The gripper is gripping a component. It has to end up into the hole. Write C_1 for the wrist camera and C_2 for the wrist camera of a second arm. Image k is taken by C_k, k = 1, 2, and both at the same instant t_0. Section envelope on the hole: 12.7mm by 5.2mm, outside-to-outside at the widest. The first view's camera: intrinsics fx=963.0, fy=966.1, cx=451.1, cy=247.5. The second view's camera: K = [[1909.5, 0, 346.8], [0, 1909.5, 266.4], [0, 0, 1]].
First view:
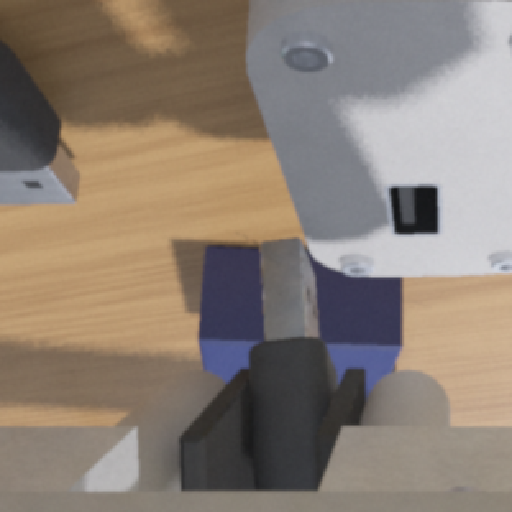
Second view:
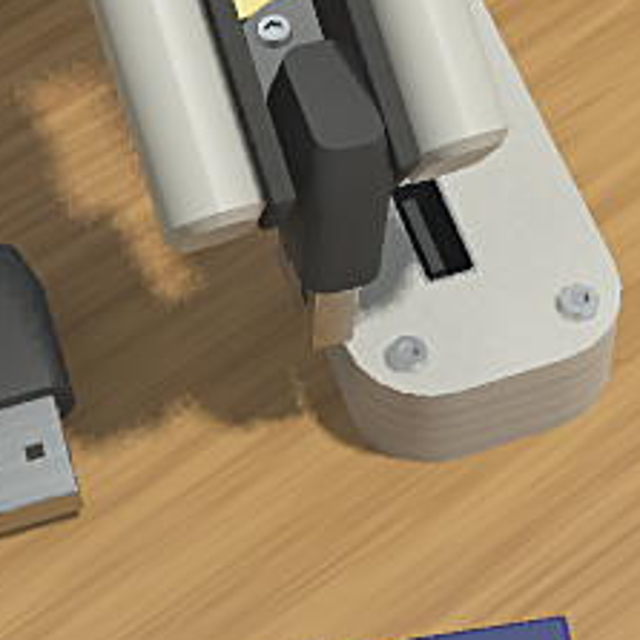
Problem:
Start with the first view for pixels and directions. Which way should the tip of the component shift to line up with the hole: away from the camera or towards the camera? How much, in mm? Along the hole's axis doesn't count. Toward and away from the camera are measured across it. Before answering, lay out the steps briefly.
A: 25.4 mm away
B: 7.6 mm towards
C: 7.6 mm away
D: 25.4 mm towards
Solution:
The first view: tip at (288,258), hole at (415,211)
The second view: tip at (314,298), hole at (431,228)
Let g be the gap along the axis, d the offset away from the first view's camera, and s the offset to the right in the first view
s ≈ -14.1 mm
In the first view it looks 5.3 mm out along the axis: 0.9 g + 0.42 d + 0.03 s = 5.3
In the second view it looks -7.2 mm out along the axis: 0.57 g - 0.79 d + 0.2 s = -7.2
Solving: g = 2.8 mm, d = 7.6 mm
Answer: B
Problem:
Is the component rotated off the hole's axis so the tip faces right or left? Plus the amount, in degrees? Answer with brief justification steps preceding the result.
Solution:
Tip at (288,258)
20 mm back along its center line: (299,430)
If it were straight, that would be at (280,431)
The difference has a component of 19.2 px right
At about 9.44 px/mm, that's 19.2 / 9.44 = 2.0 mm
Its tail end leans asin(2.0 / 20) = 6° that way, so its tip points left
Answer: Left, 6 deg
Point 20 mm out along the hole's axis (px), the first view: (416,388)
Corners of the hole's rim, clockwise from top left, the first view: (387,185), (437,184), (439,234), (394,235)
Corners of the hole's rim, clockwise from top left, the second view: (388,189), (433,176), (475,268), (428,282)
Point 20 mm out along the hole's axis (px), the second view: (431,110)
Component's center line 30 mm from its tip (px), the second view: (331,108)
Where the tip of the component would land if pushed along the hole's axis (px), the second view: (315,313)
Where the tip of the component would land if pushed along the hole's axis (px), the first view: (289,236)
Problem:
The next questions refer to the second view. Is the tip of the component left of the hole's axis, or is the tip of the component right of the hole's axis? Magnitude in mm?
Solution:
Left, 12.4 mm
